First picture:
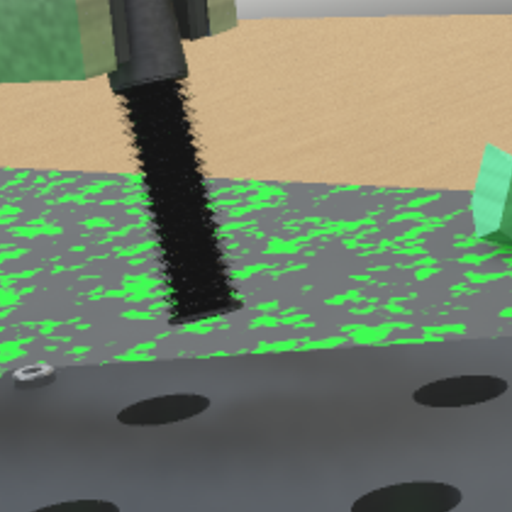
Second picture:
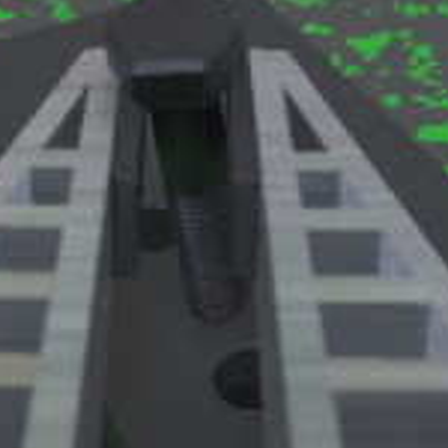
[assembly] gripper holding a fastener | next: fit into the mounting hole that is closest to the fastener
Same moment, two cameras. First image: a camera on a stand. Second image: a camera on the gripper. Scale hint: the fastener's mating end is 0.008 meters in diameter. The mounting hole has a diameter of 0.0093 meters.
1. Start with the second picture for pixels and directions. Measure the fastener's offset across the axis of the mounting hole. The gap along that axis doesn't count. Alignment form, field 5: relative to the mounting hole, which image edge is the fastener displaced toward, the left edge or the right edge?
Left edge
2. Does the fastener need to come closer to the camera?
Yes.
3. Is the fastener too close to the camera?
No.
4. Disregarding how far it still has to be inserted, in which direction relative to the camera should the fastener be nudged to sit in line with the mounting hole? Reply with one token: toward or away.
toward
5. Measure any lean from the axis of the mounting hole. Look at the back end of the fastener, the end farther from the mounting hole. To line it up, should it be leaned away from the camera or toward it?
Away
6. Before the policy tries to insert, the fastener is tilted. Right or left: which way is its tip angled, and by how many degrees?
Right, 4.6 degrees
